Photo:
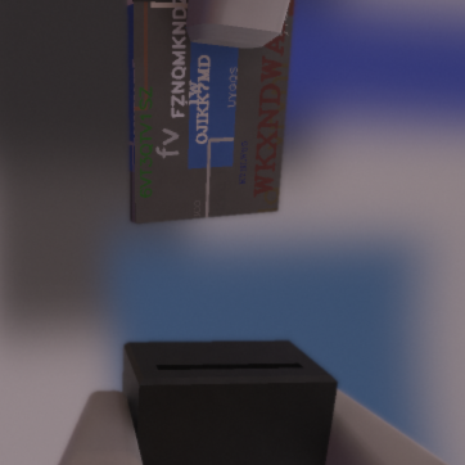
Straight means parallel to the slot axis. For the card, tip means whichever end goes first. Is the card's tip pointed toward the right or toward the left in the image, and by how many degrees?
Toward the right, 2.0°
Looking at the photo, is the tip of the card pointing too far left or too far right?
It's pointing too far right.
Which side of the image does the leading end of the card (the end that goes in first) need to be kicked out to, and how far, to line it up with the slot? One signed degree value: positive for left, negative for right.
2.0°
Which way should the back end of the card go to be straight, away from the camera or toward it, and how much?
Away from the camera, 3.0 degrees.
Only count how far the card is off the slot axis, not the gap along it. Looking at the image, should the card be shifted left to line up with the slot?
No
